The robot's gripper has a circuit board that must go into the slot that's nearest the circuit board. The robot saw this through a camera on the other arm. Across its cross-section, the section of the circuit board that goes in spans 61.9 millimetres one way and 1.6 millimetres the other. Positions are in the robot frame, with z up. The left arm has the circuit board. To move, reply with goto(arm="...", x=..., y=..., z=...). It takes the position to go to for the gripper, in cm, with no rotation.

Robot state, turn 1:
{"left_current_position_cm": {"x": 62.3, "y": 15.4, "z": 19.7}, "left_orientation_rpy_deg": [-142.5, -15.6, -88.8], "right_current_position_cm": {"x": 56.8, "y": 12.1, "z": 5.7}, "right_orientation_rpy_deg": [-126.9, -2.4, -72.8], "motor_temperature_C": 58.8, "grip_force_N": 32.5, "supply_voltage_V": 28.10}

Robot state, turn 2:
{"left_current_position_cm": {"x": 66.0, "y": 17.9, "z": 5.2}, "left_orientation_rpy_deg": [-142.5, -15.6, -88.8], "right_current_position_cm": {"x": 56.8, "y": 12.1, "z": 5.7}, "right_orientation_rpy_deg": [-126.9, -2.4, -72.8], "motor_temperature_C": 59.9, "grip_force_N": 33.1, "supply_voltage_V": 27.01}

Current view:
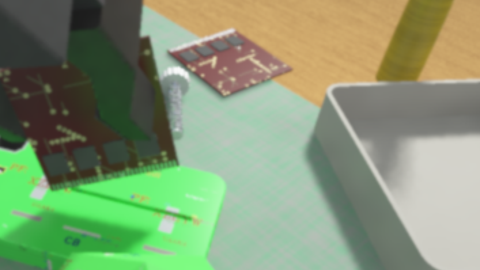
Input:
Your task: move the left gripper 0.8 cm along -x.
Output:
goto(arm="left", x=65.2, y=17.9, z=5.2)

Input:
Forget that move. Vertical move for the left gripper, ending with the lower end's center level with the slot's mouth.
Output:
goto(arm="left", x=66.0, y=17.9, z=3.8)
